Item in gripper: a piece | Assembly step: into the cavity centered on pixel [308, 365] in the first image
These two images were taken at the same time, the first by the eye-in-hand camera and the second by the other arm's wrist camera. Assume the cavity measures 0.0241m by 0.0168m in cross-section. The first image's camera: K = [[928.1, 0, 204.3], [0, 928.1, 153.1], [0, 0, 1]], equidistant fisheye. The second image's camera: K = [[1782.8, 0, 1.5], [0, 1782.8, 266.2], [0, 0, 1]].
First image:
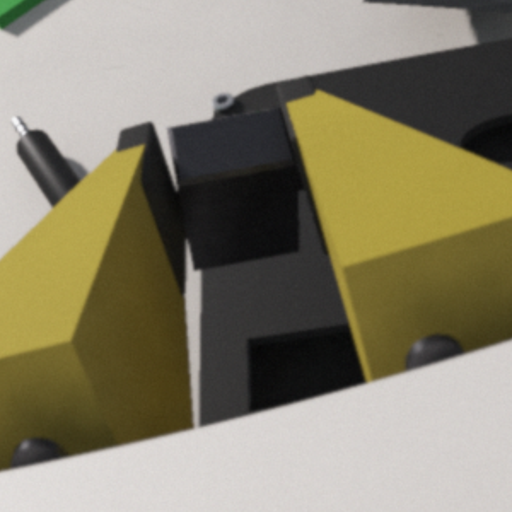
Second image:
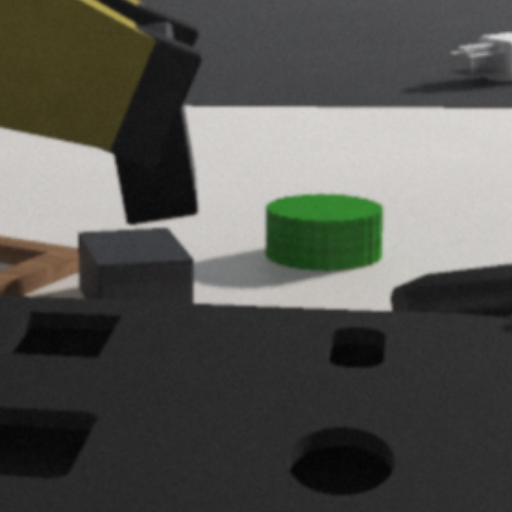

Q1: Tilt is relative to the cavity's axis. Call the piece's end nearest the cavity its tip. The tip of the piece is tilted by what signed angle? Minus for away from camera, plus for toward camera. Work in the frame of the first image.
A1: -10.0°

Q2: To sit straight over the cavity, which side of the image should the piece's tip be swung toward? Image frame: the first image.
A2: Right

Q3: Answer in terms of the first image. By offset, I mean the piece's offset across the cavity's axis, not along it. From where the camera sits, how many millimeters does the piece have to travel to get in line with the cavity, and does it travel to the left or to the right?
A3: 3.7 mm, to the right

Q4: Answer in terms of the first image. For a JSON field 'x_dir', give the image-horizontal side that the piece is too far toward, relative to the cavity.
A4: left

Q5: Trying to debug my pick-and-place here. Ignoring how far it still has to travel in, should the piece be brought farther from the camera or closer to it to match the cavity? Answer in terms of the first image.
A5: Closer

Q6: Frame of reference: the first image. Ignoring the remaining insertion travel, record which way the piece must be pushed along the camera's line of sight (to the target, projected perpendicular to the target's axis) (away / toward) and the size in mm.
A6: Toward, 17.8 mm

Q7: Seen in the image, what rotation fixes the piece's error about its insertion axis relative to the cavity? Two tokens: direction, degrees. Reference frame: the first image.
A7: clockwise 8.2

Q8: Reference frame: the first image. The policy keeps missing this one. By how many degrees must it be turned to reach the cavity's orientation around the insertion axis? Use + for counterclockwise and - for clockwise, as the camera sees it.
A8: -8.2°

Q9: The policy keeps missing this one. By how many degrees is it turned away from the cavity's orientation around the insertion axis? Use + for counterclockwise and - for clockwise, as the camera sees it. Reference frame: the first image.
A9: 8.2°
